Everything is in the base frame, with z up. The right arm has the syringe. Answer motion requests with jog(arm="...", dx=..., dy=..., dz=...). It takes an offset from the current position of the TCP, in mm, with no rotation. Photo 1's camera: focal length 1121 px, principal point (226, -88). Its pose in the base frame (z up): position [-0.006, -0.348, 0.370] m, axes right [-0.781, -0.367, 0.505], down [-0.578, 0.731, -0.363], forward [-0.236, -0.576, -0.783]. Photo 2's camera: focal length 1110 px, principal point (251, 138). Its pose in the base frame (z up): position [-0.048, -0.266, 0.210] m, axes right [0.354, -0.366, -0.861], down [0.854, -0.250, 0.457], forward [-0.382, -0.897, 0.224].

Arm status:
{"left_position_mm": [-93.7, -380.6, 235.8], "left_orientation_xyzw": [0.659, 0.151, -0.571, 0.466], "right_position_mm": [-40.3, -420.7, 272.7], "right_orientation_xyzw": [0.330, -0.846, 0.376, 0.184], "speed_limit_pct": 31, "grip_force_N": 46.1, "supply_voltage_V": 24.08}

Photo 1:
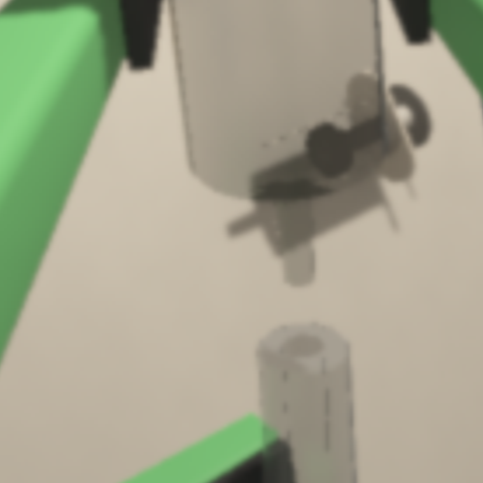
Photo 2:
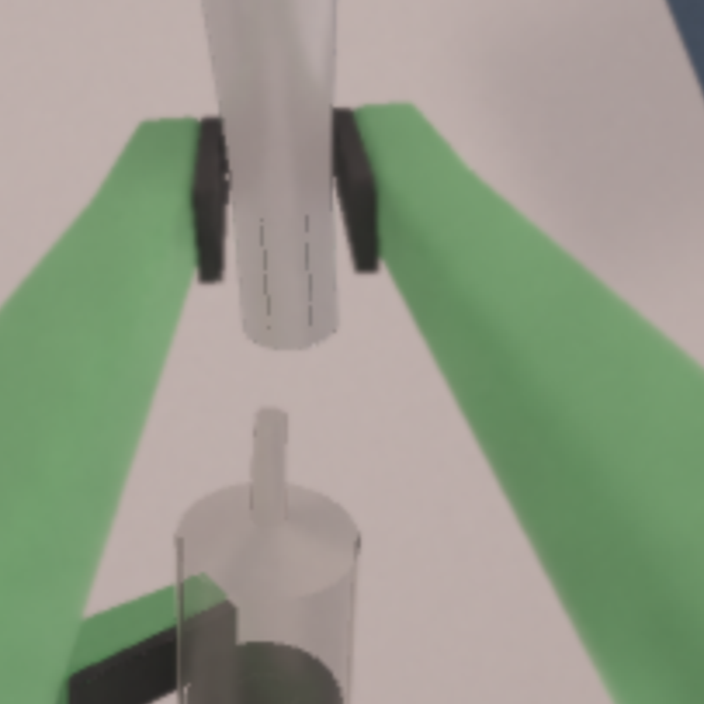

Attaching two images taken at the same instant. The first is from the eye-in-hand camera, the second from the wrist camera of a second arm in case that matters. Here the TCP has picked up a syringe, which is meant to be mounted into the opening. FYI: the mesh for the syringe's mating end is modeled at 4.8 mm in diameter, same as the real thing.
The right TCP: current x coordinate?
-40.3
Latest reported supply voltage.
24.08 V
